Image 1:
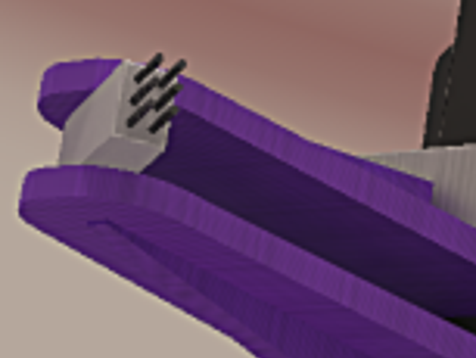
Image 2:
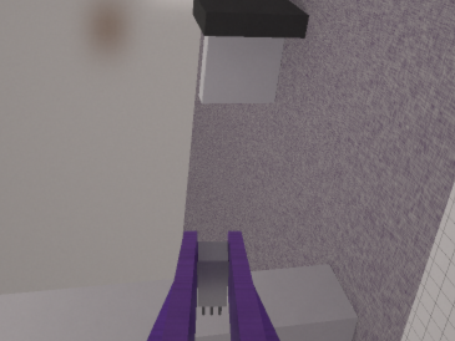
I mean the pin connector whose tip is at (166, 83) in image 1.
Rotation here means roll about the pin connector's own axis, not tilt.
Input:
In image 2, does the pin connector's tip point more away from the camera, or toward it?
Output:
away
